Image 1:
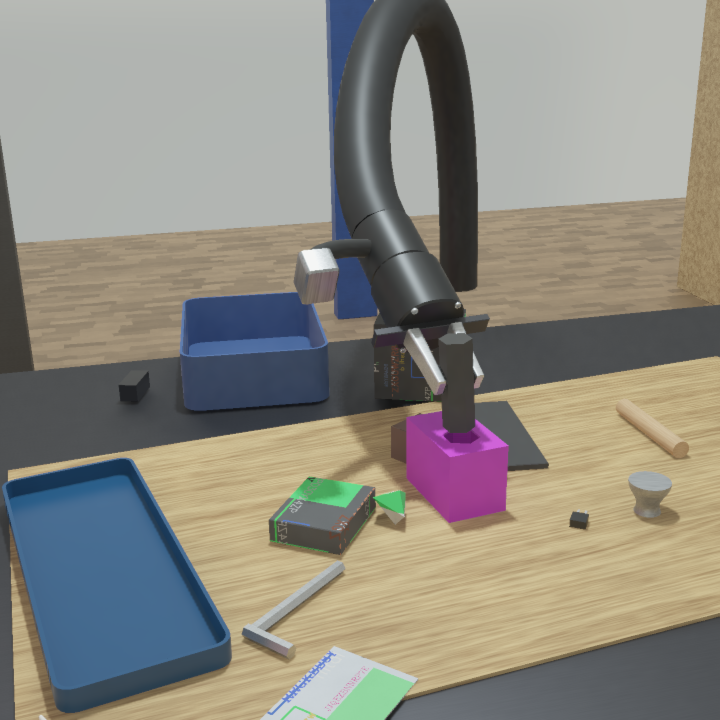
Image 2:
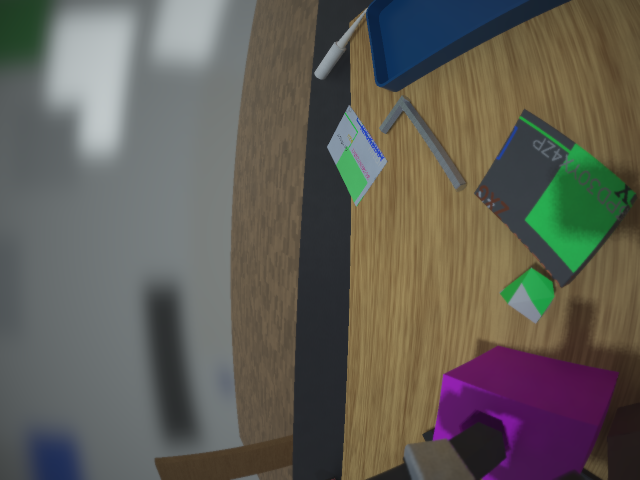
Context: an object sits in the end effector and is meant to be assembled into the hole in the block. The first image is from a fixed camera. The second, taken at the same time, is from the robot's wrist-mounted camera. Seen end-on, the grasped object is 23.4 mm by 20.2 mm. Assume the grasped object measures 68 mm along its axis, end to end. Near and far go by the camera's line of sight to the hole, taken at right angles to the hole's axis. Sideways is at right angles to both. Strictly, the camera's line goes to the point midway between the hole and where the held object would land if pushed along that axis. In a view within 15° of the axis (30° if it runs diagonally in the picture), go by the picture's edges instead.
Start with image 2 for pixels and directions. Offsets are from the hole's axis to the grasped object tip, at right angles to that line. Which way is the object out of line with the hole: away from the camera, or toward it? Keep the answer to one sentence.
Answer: It is out of line toward the camera.
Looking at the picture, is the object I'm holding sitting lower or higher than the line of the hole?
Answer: lower
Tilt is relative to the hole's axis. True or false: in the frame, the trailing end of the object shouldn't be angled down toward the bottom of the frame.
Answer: False
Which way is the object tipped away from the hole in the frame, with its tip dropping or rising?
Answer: dropping
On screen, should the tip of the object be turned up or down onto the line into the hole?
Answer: up
